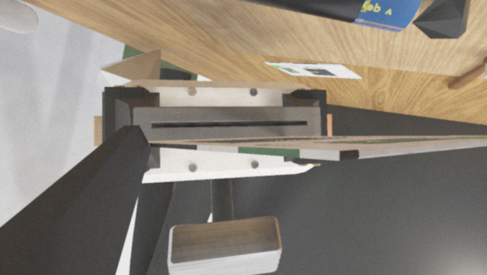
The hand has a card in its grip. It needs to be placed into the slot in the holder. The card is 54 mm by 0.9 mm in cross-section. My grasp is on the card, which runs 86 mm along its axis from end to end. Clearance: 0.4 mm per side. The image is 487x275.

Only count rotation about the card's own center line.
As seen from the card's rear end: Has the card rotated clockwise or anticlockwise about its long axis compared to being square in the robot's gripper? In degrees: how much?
0 degrees
